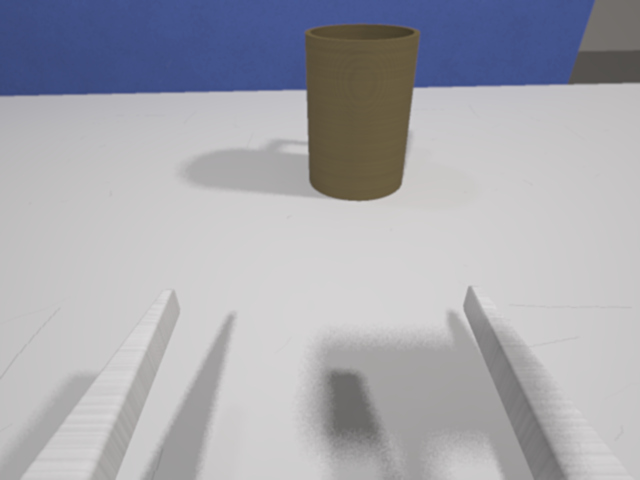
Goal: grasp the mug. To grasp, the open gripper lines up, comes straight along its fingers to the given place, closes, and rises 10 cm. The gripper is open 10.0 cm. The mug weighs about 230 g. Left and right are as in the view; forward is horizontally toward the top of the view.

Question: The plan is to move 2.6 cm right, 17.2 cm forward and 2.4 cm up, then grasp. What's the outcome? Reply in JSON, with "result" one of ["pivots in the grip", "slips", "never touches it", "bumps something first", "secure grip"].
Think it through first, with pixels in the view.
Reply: Open fingertips: (284, 91) and (435, 89)
Their height above the table: 7.0 cm
Way in: clear.
The fingers overlap it by 2.5 cm from their tips.
Width at the pads: 6.7 cm
Once gripped, the pads press on it about 20° from head-on.
Weight: about 230 g
Center of mass: (360, 118)
The pads can hold that.
Answer: {"result": "secure grip"}
